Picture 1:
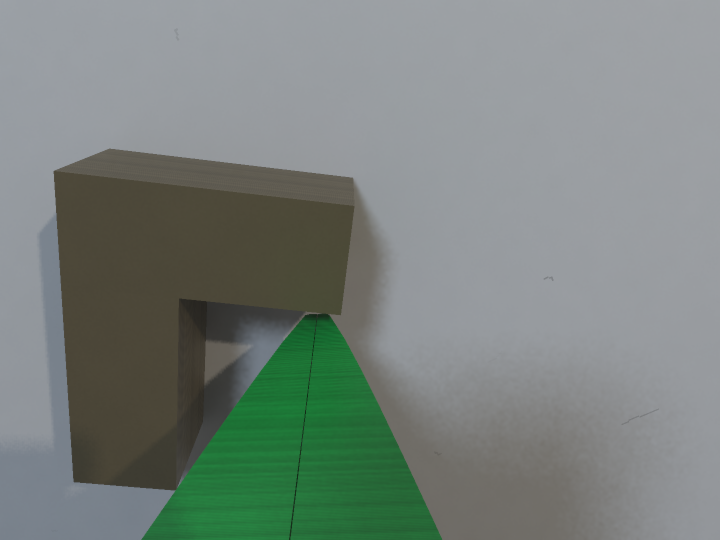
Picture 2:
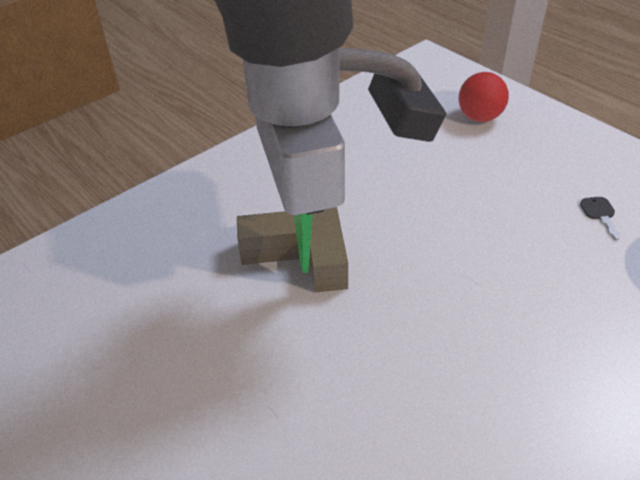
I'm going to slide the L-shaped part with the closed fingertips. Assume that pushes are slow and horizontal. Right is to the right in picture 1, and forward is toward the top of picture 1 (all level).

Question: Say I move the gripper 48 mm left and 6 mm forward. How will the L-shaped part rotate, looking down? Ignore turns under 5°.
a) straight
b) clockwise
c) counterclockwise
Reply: a

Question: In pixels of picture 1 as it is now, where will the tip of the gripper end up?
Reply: (141, 300)

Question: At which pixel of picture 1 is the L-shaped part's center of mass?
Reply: (182, 294)

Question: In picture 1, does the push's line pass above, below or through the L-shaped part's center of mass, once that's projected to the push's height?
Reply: Through it
